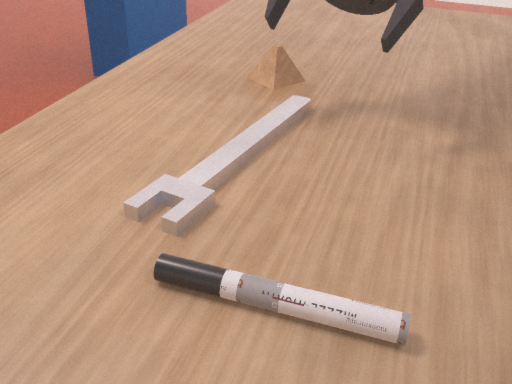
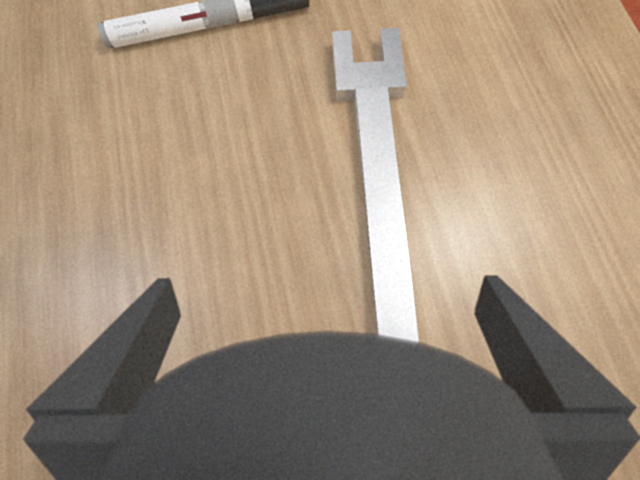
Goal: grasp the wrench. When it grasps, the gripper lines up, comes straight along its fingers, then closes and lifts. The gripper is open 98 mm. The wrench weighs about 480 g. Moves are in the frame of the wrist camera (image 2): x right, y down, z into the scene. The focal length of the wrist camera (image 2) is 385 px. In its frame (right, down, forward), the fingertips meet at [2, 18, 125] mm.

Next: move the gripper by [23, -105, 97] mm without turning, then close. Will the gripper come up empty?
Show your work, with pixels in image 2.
Open fingertips: [278, 88] and [448, 86]
Their height above the table: 27 mm
Way in: clear.
Between the pads: nothing. They close 12 mm to the side of it.
Answer: Yes.
